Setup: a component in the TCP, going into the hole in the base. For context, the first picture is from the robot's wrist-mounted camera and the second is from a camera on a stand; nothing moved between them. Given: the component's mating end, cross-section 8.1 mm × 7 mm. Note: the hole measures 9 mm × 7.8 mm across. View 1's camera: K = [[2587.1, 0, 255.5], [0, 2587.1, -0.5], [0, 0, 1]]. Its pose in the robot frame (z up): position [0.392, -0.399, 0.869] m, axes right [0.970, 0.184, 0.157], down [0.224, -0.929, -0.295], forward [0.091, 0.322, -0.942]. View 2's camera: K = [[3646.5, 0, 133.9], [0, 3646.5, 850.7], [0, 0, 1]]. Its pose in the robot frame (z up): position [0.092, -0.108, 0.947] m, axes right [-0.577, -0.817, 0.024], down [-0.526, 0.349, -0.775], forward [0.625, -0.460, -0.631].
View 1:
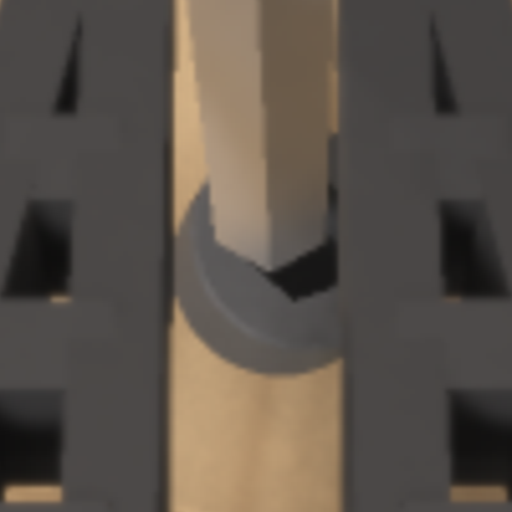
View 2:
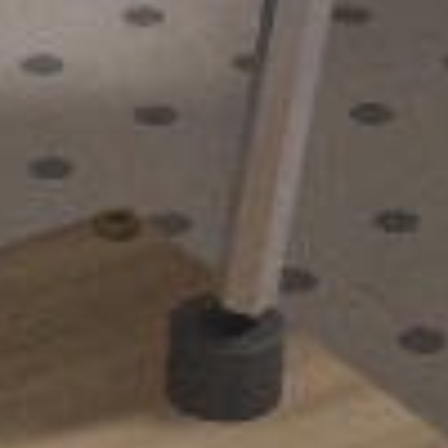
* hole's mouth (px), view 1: (305, 236)
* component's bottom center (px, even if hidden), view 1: (270, 213)
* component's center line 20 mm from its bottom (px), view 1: (266, 121)
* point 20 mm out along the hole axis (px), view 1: (364, 164)
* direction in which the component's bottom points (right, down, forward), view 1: [0.02, 0.34, 0.94]
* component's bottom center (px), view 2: (244, 299)
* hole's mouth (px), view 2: (227, 320)
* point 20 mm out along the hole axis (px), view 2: (233, 182)
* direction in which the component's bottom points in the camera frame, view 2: [-0.12, 0.67, 0.74]
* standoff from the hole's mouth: 4.7 mm
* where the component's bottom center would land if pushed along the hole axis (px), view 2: (242, 331)
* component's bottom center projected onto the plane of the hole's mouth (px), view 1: (259, 228)
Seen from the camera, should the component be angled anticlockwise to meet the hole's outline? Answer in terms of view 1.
No
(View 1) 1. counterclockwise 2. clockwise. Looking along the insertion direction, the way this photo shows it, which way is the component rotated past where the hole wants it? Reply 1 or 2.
1
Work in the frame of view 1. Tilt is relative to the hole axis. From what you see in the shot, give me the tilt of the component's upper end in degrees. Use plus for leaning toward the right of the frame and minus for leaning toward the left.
-10°
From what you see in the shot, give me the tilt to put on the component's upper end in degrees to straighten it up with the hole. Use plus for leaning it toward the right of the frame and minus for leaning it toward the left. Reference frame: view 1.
10°
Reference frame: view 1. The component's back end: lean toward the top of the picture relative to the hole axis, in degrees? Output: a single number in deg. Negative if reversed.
2
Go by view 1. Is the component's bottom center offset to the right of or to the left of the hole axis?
left
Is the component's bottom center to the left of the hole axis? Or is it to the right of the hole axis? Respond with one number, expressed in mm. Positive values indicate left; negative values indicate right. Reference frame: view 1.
3.1
